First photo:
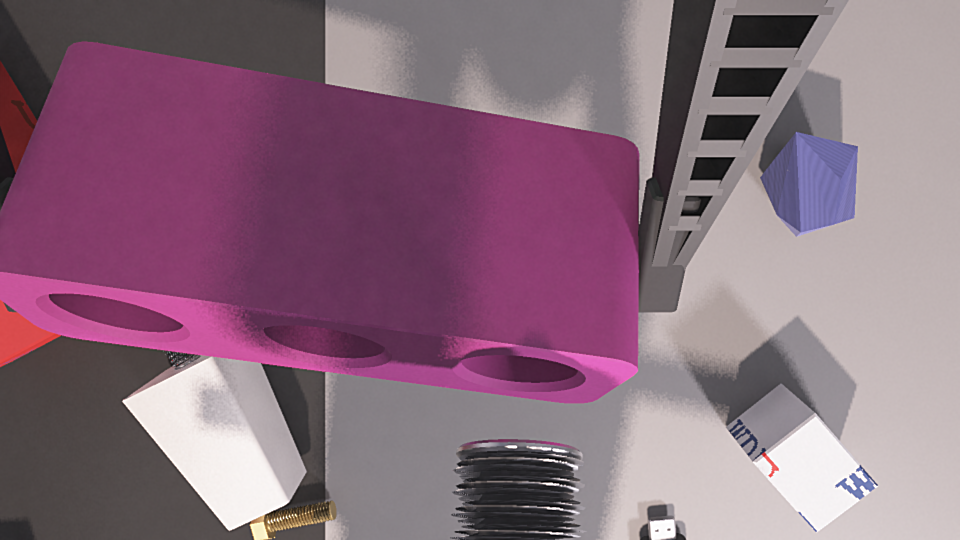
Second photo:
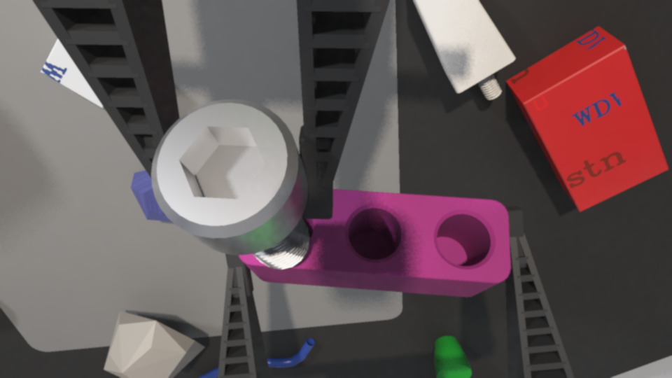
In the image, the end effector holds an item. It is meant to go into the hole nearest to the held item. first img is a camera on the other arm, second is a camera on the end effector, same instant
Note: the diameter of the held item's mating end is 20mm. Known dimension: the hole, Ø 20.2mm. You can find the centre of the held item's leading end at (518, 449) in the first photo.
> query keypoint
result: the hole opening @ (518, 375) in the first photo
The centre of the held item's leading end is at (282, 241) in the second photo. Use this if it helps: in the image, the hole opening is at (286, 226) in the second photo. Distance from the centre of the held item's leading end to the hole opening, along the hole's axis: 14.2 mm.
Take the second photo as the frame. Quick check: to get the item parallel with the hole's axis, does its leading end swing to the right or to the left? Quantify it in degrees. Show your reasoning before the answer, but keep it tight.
Leading end at (282, 241)
50 mm back along its center line: (248, 197)
If it were straight, that would be at (259, 195)
The difference has a component of 11.0 px to the left
At about 4.01 px/mm, that's 11.0 / 4.01 = 2.7 mm
Its tail end leans asin(2.7 / 50) = 3° that way, so its leading end points to the right
Answer: left, 3 degrees

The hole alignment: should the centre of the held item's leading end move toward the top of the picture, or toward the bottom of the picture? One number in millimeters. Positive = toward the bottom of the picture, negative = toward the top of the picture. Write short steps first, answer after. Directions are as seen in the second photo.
Leading end at (282, 241), hole at (286, 226)
Gap along the axis ≈ 14.2 mm
Pushed straight in, it lands at (286, 250)
Its miss has a component of 24.3 px toward the bottom of the picture
Scale that way ≈ 2.61 px/mm
Offset = 24.3 / 2.61 = 9.3 mm
Answer: -9.3

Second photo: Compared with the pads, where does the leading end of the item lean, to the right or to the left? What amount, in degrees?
right, 3 degrees
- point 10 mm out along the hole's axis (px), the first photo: (514, 433)
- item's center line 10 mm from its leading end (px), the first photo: (517, 519)
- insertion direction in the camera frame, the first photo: [0.09, -0.91, 0.40]
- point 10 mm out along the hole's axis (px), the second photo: (283, 219)
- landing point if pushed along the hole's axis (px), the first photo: (525, 360)

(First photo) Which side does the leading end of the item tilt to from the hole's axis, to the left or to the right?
left

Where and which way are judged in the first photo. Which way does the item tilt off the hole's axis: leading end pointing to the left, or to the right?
left
